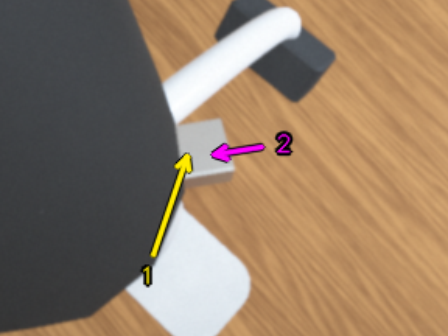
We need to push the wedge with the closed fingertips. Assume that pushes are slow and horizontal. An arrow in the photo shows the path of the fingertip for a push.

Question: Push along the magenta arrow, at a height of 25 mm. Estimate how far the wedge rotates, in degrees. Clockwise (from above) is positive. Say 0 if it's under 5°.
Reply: 0
